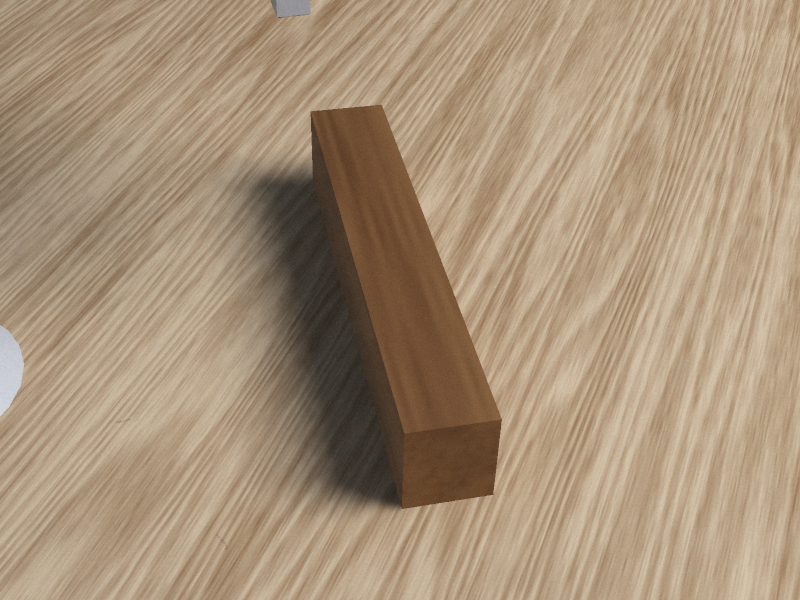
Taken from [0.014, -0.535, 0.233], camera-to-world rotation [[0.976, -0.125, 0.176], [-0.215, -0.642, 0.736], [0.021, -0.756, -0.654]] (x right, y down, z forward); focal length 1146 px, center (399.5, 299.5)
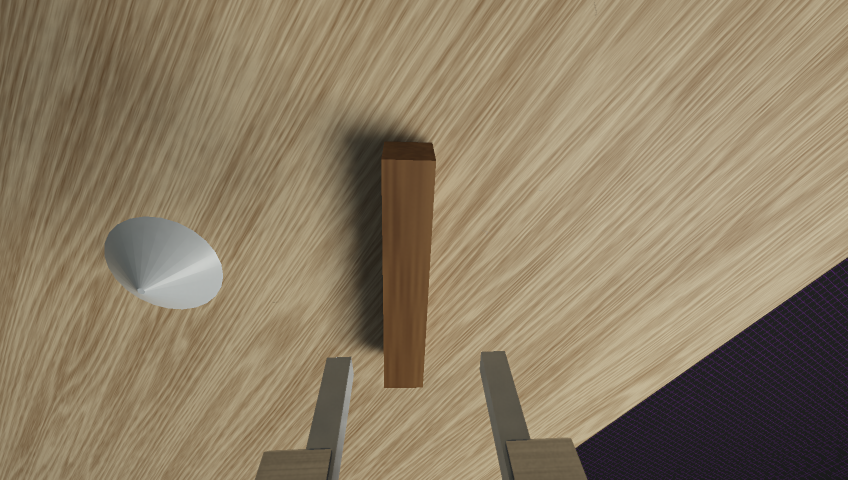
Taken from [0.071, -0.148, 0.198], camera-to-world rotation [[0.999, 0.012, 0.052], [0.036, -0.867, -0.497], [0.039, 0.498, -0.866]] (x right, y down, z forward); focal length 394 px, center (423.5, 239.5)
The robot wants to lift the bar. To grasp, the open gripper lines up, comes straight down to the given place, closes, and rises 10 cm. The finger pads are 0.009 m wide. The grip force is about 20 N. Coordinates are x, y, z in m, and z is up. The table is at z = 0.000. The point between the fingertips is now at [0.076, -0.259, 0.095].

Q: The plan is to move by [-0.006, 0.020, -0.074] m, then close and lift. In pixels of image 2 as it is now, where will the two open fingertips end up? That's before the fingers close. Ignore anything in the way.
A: [355, 223] and [448, 220]

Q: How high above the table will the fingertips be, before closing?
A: 0.021 m

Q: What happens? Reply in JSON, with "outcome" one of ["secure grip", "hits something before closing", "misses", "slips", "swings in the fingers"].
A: {"outcome": "secure grip"}
